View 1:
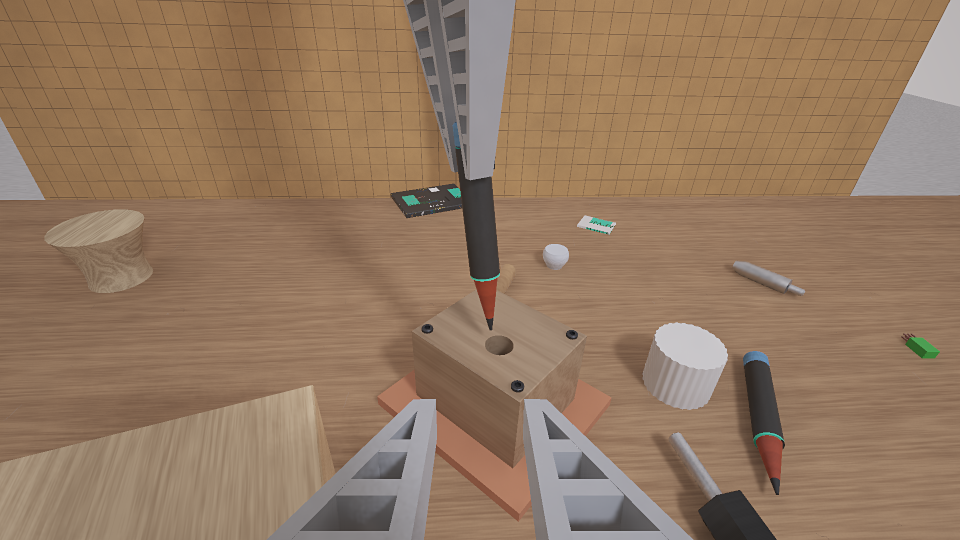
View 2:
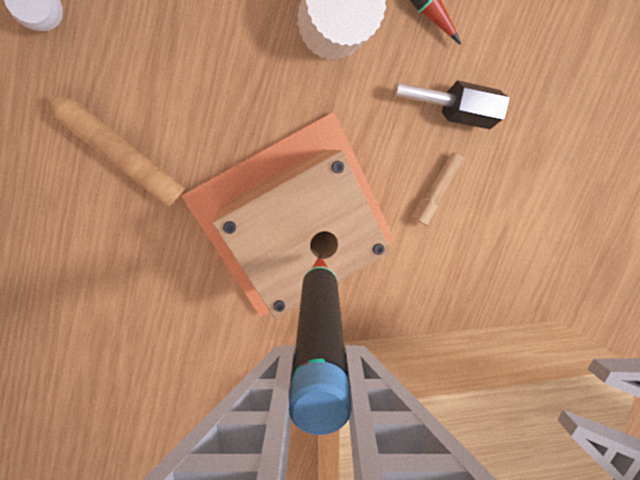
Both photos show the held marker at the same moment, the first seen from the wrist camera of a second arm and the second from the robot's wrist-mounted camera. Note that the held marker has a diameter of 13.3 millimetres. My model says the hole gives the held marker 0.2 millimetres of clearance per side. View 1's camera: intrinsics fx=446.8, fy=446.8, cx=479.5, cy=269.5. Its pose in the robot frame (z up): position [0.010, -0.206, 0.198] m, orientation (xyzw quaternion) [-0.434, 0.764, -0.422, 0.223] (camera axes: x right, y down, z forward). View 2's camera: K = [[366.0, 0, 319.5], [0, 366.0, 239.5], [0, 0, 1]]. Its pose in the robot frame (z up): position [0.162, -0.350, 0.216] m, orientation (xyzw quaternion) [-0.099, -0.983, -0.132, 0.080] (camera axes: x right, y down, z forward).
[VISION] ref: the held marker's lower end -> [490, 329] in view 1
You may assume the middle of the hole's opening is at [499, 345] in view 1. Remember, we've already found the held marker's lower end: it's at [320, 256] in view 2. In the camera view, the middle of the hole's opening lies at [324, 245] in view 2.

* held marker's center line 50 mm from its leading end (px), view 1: [480, 229]
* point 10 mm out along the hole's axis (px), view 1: [500, 328]
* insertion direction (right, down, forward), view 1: [-0.03, 0.84, 0.54]
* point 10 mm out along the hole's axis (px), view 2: [328, 250]
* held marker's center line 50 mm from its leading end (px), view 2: [320, 310]
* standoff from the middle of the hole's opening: 7.7 mm
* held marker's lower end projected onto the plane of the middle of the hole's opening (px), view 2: [317, 252]
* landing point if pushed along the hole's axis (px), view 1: [490, 342]
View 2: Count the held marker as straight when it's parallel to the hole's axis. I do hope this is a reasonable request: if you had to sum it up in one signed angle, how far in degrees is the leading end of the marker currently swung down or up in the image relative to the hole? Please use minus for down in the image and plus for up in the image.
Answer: +3°
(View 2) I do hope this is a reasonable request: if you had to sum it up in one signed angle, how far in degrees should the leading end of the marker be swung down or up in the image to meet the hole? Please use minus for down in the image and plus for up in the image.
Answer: -3°
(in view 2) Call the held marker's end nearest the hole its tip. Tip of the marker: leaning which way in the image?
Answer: Right
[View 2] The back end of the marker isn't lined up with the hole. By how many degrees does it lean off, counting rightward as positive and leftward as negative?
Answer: -11°
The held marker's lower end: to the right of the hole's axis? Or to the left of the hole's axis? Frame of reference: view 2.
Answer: left
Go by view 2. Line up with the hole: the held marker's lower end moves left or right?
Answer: right
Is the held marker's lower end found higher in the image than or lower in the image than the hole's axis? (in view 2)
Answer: lower
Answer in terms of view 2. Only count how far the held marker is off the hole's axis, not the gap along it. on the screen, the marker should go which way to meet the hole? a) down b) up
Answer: b
